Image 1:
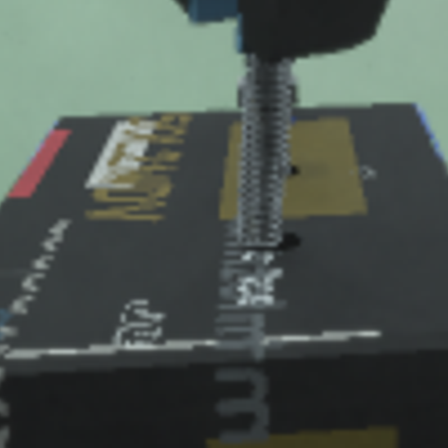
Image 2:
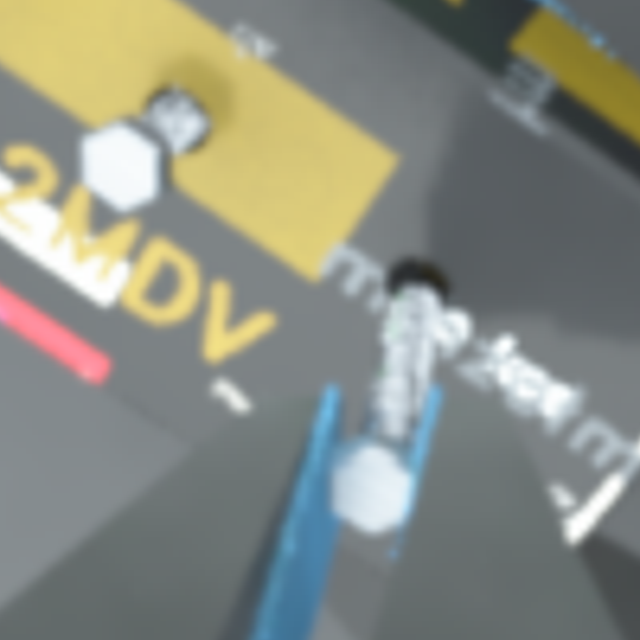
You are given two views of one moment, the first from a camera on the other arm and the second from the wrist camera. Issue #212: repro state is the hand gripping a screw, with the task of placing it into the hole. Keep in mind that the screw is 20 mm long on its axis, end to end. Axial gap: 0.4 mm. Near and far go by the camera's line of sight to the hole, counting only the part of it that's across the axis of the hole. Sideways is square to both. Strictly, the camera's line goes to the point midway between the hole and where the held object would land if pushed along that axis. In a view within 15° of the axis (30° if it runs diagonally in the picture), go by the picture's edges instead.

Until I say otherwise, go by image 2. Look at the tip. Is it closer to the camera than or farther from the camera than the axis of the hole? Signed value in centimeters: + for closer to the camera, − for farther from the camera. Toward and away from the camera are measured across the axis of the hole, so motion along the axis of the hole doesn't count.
-0.09
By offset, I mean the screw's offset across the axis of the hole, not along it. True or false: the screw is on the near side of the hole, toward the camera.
False
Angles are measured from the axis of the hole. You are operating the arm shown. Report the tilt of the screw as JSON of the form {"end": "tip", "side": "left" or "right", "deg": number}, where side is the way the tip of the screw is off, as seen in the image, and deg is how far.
{"end": "tip", "side": "left", "deg": 10}
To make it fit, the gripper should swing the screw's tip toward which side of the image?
Right
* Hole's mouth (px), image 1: [271, 241]
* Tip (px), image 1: [258, 239]
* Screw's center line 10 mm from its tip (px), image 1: [266, 99]
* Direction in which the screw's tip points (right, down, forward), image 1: [-0.11, 0.88, 0.46]
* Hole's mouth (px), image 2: [417, 289]
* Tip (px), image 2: [417, 309]
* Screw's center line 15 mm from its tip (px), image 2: [386, 438]
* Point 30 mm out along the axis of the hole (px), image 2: [218, 571]
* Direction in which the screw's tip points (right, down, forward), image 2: [0.02, -0.47, 0.88]
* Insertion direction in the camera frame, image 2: [0.22, -0.46, 0.86]
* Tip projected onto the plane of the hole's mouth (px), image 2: [419, 305]
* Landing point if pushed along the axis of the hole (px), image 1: [258, 245]
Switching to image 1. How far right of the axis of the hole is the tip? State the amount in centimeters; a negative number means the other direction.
-0.09
